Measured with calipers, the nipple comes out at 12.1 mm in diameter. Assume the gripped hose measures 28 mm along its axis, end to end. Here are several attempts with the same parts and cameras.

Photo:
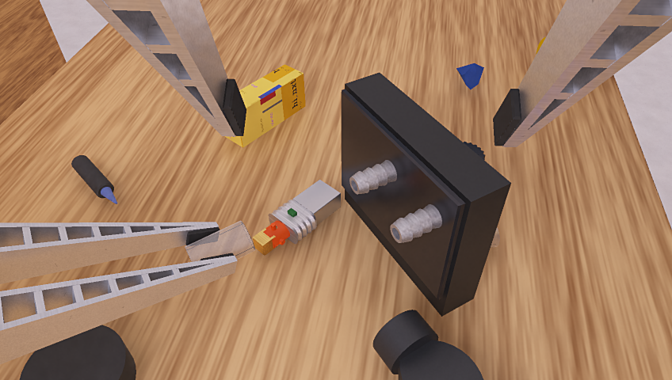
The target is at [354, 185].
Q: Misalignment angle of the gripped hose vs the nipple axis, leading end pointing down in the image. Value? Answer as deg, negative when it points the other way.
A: -3.0
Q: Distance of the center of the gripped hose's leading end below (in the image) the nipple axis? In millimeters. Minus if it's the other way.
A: +2.5
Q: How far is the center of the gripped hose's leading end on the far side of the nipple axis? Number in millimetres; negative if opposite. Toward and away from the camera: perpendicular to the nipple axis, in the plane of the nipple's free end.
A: +3.0
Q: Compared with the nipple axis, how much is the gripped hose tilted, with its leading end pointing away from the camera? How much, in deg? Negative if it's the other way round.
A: -4.0
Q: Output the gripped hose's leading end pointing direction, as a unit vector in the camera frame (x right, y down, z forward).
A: [0.86, -0.42, 0.28]

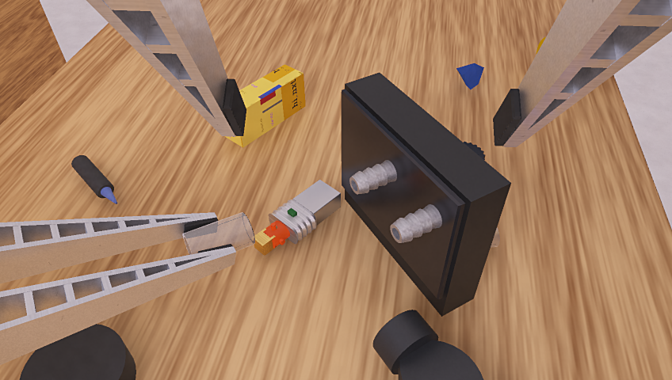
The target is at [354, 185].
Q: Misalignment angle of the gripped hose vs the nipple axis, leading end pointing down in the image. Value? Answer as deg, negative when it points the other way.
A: +1.9
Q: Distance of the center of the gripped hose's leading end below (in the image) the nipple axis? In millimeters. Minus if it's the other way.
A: -0.6
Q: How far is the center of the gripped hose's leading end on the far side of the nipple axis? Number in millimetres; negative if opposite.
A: -4.2
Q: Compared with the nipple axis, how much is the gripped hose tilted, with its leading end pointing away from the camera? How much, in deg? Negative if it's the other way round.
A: +2.1
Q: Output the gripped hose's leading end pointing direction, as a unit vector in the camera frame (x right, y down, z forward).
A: [0.87, -0.32, 0.38]

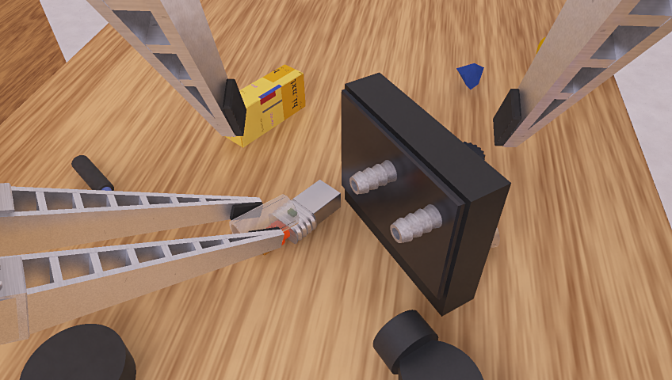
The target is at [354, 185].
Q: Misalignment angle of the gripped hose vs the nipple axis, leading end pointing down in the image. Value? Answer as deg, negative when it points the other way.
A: -5.3
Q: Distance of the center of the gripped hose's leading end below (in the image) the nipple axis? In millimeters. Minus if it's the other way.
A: -1.5
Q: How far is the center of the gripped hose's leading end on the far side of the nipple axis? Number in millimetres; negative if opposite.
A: -5.1
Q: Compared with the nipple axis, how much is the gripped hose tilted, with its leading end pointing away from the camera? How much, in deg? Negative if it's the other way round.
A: +4.3
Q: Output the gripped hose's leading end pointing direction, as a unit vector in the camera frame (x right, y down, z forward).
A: [0.80, -0.43, 0.42]

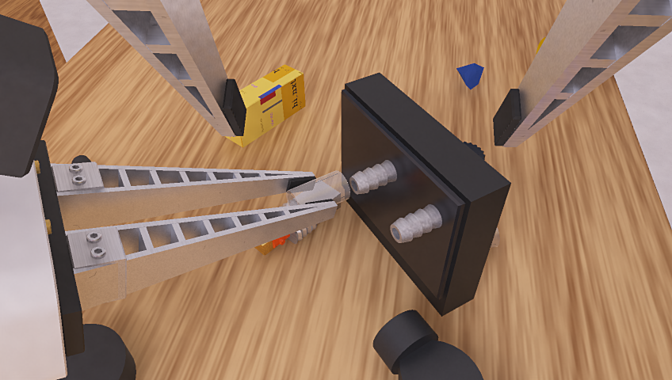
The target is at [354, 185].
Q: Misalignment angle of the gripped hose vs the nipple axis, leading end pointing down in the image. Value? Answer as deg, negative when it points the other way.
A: -1.0
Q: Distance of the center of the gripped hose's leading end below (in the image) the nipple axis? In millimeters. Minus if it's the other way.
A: -2.9
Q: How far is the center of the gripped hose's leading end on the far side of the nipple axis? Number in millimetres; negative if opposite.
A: +2.8
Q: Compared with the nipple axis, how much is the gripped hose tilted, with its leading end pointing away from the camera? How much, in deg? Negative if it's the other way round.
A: +2.4
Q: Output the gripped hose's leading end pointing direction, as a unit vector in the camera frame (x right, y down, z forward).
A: [0.84, -0.37, 0.39]

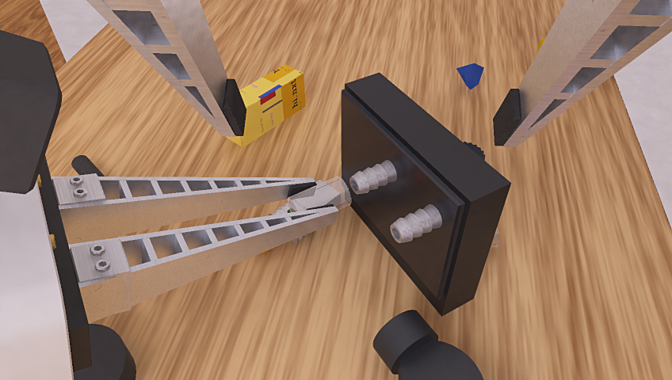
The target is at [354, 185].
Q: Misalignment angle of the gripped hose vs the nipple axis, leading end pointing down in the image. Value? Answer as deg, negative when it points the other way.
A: -1.4
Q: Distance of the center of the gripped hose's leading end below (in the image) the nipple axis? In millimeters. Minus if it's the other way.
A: +0.2
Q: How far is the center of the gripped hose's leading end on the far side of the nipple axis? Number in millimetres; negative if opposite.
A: +1.8
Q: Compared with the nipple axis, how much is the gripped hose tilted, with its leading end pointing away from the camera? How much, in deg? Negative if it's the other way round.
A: -3.2
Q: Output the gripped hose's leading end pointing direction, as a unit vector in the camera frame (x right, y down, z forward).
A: [0.87, -0.39, 0.30]

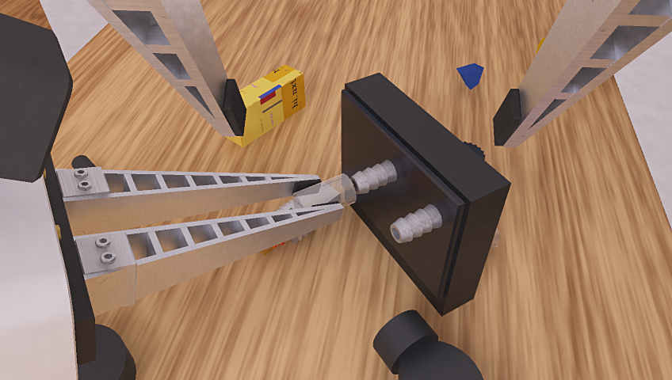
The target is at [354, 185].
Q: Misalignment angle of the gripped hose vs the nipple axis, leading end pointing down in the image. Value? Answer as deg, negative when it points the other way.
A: 0.0
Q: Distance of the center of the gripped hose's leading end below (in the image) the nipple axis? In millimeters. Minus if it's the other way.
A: 0.0
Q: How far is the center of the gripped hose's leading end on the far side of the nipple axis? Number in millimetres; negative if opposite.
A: 0.0
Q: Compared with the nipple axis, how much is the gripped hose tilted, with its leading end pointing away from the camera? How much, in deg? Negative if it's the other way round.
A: 0.0
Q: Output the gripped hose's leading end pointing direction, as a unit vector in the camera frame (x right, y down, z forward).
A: [0.87, -0.36, 0.35]

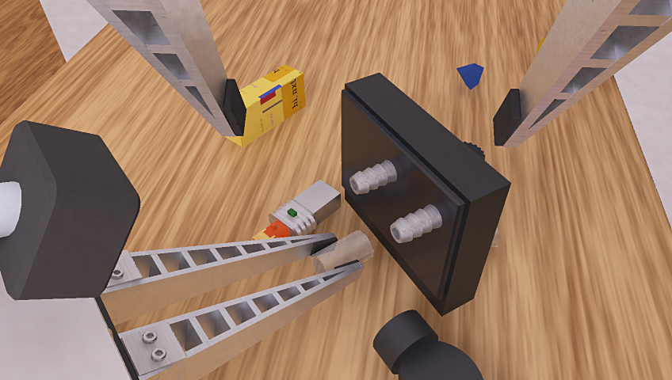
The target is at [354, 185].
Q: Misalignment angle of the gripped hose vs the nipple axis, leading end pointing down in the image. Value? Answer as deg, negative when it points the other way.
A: -4.0
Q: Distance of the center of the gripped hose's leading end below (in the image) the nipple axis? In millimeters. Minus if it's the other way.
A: +29.4
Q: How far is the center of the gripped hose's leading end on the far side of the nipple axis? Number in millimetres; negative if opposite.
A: +8.3
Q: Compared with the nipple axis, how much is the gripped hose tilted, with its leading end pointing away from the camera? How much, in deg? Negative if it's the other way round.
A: +5.1
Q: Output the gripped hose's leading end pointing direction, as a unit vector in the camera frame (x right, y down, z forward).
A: [0.81, -0.40, 0.43]

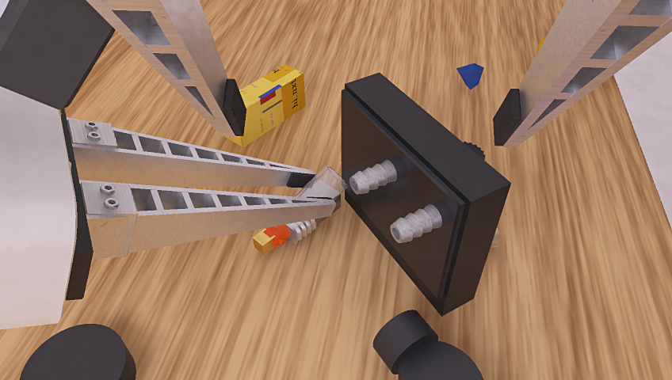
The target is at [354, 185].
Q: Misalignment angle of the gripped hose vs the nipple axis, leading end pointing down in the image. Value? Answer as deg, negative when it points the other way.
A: -22.4
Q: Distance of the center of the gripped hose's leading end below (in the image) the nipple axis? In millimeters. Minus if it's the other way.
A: -8.0
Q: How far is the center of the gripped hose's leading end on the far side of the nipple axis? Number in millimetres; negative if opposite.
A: +7.3
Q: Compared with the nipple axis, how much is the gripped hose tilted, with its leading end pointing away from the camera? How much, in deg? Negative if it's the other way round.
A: -12.5
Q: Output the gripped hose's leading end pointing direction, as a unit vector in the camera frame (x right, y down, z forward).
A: [0.70, -0.70, 0.12]
